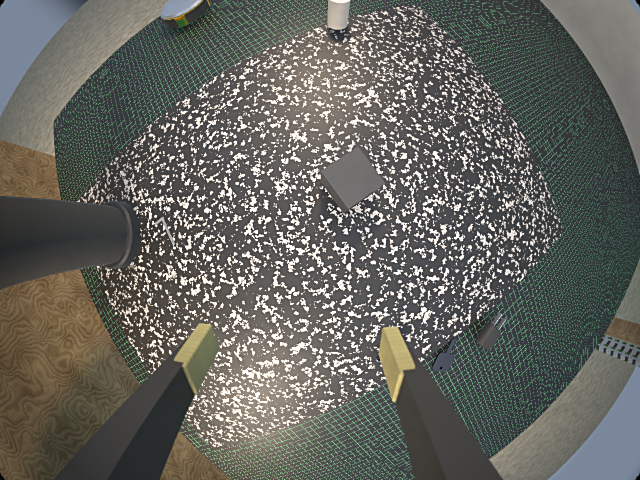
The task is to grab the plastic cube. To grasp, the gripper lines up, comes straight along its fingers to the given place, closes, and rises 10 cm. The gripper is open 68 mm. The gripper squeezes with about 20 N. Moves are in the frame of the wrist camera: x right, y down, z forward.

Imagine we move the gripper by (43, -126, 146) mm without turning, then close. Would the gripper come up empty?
Yes
